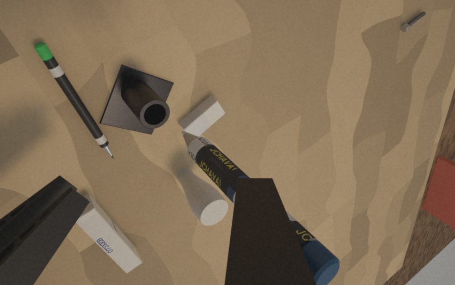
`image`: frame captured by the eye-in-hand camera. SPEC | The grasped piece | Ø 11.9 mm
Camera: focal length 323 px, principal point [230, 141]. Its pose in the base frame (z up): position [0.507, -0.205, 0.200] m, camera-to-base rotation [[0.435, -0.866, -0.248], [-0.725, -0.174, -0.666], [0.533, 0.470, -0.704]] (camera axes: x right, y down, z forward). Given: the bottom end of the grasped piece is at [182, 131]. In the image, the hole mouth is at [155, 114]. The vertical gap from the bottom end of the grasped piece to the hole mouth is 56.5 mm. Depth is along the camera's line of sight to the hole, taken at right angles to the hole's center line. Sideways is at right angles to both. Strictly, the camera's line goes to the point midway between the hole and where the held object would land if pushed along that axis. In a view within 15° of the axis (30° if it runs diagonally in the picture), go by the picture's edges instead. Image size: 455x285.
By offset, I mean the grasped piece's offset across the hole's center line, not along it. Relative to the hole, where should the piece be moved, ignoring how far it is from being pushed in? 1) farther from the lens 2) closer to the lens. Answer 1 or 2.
1
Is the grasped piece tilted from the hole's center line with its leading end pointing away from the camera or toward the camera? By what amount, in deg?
0 degrees
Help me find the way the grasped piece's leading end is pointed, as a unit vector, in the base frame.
[-0.02, 0.00, -1.00]
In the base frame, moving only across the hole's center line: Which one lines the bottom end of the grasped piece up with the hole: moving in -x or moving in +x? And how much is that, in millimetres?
13 mm -x
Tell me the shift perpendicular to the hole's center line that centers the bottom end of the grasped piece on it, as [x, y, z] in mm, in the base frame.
[-12.7, -13.0, 0.0]
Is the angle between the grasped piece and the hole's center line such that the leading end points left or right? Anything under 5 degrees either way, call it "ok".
ok
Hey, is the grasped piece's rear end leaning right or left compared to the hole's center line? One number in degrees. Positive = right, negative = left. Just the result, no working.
1
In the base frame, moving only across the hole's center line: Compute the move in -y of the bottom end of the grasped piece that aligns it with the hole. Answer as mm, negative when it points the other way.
13
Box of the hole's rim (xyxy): [143, 103, 165, 124]
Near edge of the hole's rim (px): [148, 107]
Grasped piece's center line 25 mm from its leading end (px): [206, 155]
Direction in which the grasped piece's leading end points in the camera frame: [-0.54, -0.46, 0.71]
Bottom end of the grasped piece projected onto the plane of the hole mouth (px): [144, 92]
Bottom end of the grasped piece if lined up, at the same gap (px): [192, 156]
